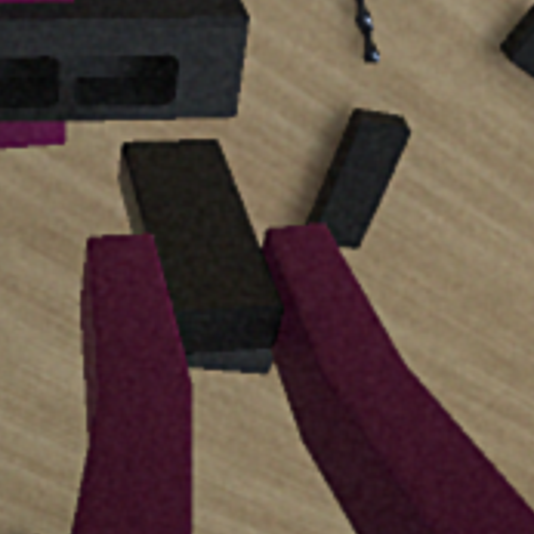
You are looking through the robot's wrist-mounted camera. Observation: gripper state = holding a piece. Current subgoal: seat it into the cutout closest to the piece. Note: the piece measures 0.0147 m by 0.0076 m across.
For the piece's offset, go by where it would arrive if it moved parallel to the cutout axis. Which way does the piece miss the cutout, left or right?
right

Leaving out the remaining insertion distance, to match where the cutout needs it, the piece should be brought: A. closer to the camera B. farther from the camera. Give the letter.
A

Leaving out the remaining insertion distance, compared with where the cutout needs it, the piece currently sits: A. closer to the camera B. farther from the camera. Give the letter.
B
